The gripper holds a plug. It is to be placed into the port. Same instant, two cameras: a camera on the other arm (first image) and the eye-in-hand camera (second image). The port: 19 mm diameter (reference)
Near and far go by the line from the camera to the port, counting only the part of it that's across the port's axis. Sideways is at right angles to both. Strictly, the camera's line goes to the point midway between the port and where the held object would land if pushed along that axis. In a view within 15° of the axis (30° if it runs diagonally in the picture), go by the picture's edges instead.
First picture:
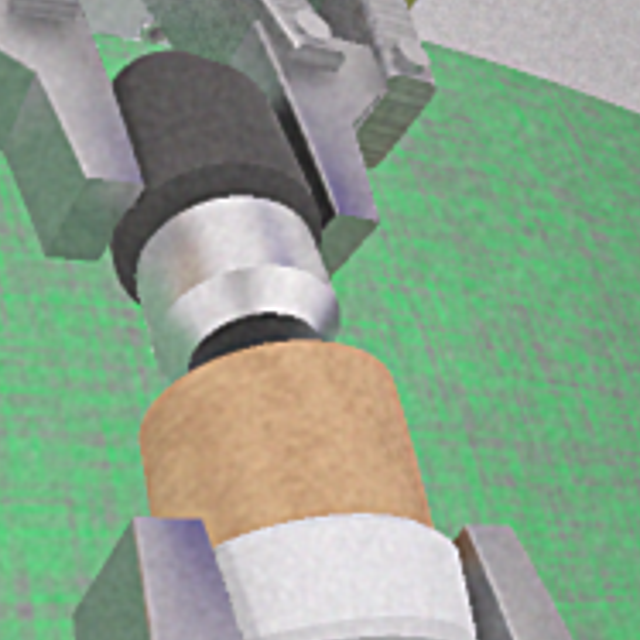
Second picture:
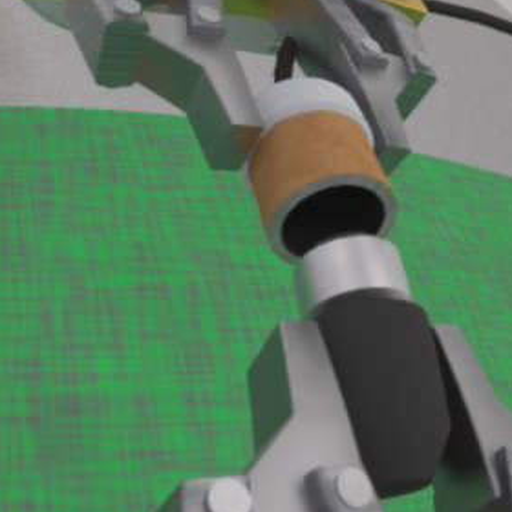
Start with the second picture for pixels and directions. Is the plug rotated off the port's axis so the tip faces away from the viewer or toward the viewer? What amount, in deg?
2.6° toward

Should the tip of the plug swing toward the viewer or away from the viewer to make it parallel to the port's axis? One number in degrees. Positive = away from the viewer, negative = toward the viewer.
2.6

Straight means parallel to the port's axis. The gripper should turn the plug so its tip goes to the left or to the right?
So the tip goes to the left.

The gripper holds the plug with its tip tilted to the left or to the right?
The tip is tilted to the right.
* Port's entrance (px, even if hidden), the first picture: [269, 421]
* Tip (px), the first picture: [255, 360]
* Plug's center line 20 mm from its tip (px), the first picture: [205, 205]
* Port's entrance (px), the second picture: [333, 225]
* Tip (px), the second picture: [343, 255]
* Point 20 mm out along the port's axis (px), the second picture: [367, 329]
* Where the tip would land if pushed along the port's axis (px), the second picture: [332, 225]
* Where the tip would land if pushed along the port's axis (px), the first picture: [270, 422]
